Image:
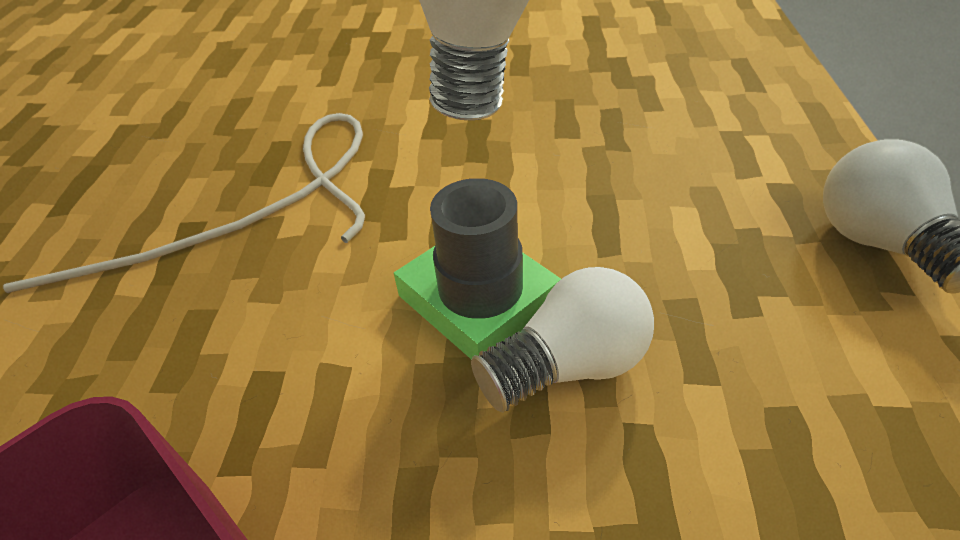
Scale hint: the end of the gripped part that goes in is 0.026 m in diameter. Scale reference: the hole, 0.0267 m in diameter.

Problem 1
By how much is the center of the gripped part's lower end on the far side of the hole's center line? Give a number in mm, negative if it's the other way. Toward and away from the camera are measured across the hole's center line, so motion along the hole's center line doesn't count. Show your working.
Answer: Lower end at (465, 102), hole at (473, 205)
Gap along the axis ≈ 48.6 mm
Pushed straight in, it lands at (474, 208)
Its miss has a component of 3.5 px closer to the camera
Scale that way ≈ 1.57 px/mm
Offset = 3.5 / 1.57 = 2.2 mm
Answer: -2.2

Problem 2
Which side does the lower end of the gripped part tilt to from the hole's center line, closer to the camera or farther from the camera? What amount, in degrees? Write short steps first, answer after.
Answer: Lower end at (465, 102)
30 mm back along its center line: (471, 16)
If it were straight, that would be at (457, 17)
The difference has a component of 0.8 px farther from the camera
At about 1.36 px/mm, that's 0.8 / 1.36 = 0.6 mm
Its tail end leans asin(0.6 / 30) = 1° that way, so its lower end points closer to the camera
Answer: 1 degree closer

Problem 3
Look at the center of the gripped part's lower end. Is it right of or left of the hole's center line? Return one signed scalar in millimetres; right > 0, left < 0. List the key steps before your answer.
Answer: Lower end at (465, 102), hole at (473, 205)
Gap along the axis ≈ 48.6 mm
Pushed straight in, it lands at (474, 208)
Its miss has a component of 0.4 px right
Scale that way ≈ 2.43 px/mm
Offset = 0.4 / 2.43 = 0.2 mm
Answer: 0.2

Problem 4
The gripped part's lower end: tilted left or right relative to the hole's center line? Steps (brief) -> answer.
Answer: Lower end at (465, 102)
30 mm back along its center line: (471, 16)
If it were straight, that would be at (457, 17)
The difference has a component of 13.1 px right
At about 3.17 px/mm, that's 13.1 / 3.17 = 4.1 mm
Its tail end leans asin(4.1 / 30) = 8° that way, so its lower end points left
Answer: left
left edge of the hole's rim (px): (441, 207)
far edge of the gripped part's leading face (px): (463, 86)
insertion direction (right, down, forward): [0.05, 0.69, 0.73]
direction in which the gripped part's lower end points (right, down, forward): [-0.09, 0.71, 0.70]
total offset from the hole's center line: 2.2 mm
